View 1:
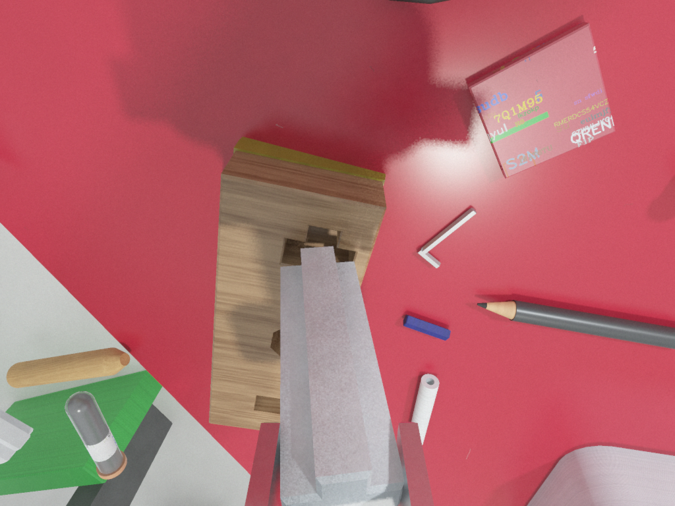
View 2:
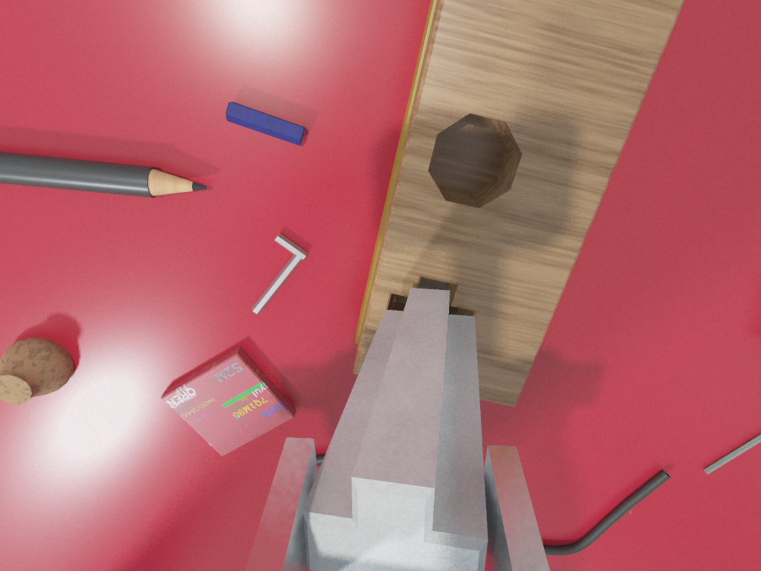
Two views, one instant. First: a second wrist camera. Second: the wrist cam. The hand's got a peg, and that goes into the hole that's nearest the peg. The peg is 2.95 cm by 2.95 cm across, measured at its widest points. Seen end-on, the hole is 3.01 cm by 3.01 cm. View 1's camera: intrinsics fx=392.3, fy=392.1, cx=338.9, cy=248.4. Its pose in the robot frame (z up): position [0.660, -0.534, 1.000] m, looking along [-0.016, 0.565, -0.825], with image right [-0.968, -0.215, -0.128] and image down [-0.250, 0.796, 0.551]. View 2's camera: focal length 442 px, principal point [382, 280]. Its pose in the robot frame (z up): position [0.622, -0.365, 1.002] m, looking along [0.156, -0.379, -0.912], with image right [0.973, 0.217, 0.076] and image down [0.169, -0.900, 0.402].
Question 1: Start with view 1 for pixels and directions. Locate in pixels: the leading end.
[317, 274]
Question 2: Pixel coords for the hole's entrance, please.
[318, 258]
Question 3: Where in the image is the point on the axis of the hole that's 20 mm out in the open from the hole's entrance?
[314, 289]
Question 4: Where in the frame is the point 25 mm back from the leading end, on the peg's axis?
[323, 319]
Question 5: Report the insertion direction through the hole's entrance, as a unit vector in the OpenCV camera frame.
[0.02, -0.57, 0.82]
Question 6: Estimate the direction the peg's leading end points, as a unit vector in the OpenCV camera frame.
[-0.12, -0.61, 0.79]
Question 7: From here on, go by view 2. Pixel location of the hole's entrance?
[428, 319]
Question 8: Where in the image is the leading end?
[428, 328]
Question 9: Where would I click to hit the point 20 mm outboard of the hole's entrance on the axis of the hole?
[432, 348]
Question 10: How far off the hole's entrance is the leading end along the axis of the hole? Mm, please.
9.1 mm
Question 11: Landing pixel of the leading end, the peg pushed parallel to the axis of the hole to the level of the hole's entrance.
[427, 316]
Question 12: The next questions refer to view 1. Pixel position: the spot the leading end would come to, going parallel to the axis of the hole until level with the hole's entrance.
[319, 260]
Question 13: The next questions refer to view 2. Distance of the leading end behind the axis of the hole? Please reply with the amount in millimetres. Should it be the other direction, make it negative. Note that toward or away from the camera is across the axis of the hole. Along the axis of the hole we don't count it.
-1.3
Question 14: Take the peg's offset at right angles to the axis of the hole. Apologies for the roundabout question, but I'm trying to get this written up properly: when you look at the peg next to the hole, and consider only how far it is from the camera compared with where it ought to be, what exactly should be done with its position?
Move it farther from the camera
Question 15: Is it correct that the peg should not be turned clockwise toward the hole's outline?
No
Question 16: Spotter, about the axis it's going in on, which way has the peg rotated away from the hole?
Counterclockwise
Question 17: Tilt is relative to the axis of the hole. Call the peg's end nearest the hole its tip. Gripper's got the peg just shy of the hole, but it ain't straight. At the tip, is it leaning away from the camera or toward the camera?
Away
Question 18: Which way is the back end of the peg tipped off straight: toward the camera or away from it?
The back end is tipped toward the camera.
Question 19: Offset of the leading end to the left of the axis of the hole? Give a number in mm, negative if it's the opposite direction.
0.3
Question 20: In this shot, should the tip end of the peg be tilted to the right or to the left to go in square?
It should be tilted to the left.
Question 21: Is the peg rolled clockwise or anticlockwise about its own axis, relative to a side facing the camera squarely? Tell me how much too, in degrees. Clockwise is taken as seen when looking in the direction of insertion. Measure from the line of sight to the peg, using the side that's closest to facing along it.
6° anticlockwise
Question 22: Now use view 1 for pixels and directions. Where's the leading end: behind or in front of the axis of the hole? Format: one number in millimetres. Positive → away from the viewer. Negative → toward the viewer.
1.2
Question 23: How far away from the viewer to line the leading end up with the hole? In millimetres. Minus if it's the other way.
-1.2
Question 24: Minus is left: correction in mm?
-0.6 mm
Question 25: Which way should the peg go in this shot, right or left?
It should go left.
